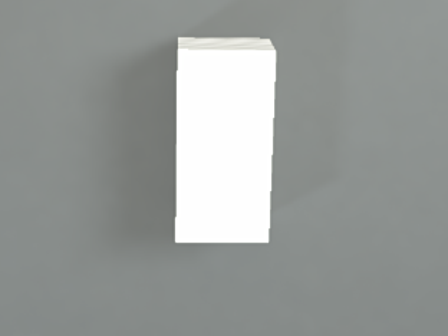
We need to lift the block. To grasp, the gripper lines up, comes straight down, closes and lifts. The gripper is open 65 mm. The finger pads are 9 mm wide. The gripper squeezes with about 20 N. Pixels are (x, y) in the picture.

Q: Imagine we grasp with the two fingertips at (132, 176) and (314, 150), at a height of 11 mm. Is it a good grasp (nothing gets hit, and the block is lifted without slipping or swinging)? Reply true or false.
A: true
